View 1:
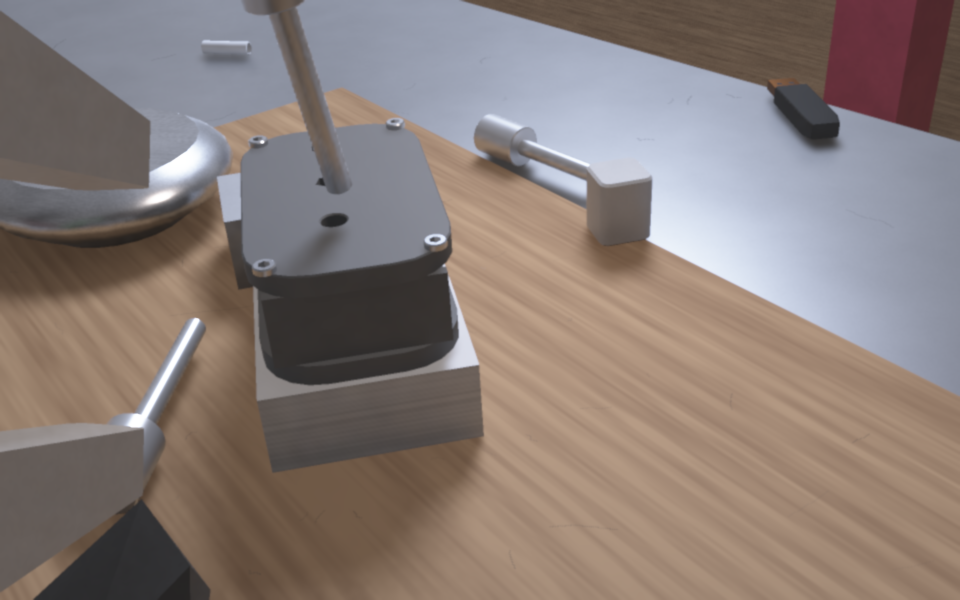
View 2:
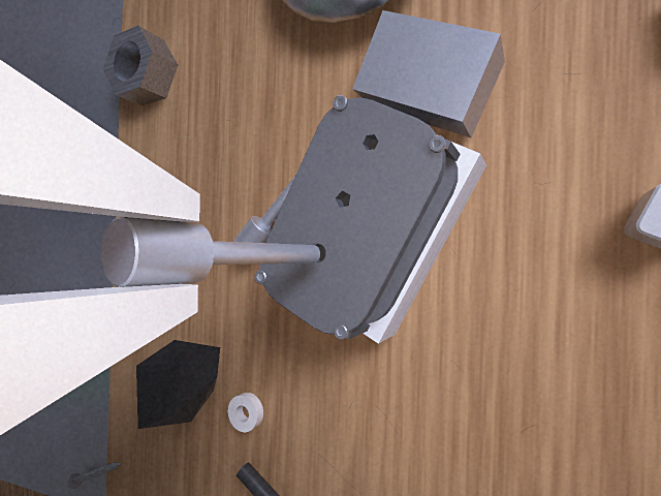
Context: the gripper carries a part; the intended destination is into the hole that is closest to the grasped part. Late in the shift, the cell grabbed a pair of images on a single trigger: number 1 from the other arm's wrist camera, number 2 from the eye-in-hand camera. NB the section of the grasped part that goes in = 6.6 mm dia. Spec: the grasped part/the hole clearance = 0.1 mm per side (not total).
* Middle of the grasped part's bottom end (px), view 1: (340, 188)
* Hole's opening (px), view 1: (333, 220)
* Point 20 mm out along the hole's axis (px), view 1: (323, 147)
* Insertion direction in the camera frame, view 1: [0.05, 0.84, 0.54]
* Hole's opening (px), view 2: (317, 253)
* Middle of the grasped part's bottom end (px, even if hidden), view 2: (314, 254)
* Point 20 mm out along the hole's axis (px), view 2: (289, 252)
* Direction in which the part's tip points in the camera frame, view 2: [0.58, 0.01, 0.81]
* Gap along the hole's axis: 0.8 cm
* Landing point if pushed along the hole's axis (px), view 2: (324, 254)
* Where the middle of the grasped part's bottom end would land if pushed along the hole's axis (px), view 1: (344, 216)
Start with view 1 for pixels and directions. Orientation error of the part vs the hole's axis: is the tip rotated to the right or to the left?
Right
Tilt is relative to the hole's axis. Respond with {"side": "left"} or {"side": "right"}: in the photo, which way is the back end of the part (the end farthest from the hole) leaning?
{"side": "left"}
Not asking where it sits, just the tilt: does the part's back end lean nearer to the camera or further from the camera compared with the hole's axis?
Nearer
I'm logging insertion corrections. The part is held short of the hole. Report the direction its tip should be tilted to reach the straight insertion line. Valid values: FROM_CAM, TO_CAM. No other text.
TO_CAM
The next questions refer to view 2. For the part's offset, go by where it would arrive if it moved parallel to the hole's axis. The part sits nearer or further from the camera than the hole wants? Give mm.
Nearer, 3 mm.
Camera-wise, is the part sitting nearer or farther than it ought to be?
nearer
